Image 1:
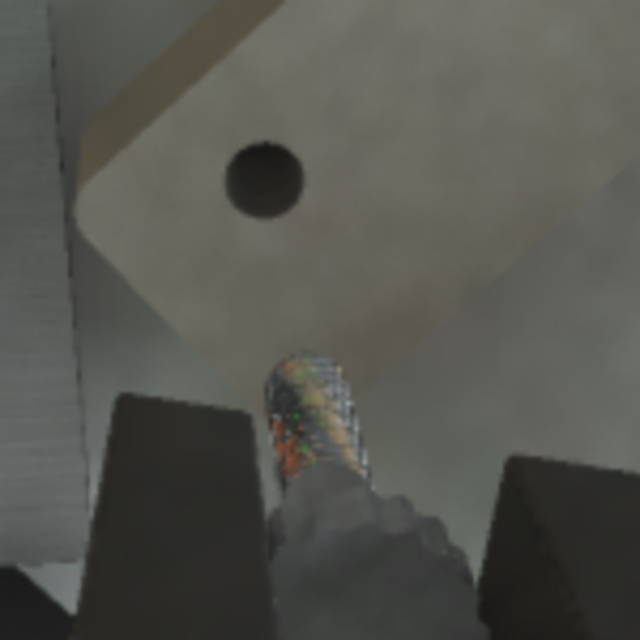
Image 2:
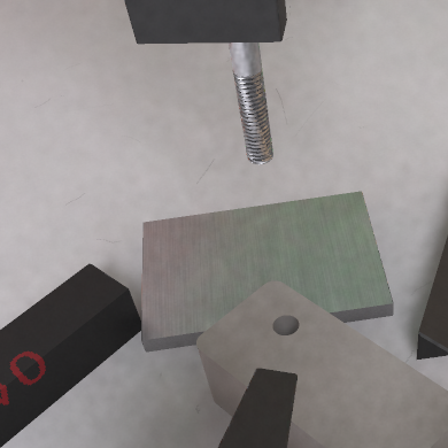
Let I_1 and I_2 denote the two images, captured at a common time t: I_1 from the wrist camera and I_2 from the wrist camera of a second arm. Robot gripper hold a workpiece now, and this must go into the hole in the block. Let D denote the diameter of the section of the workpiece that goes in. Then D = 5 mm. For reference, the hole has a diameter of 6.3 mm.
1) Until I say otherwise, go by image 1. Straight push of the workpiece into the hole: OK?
Yes. It's lined up and straight, so slide it straight in.
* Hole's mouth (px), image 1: [264, 180]
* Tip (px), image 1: [305, 390]
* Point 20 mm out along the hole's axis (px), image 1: [278, 252]
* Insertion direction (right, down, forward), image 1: [0.03, -0.29, 0.96]
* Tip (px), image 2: [260, 156]
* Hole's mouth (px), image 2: [285, 325]
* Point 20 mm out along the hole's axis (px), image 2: [277, 265]
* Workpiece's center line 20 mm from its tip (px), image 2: [245, 55]
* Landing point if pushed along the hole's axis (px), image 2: [285, 325]
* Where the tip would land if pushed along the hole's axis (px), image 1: [265, 182]
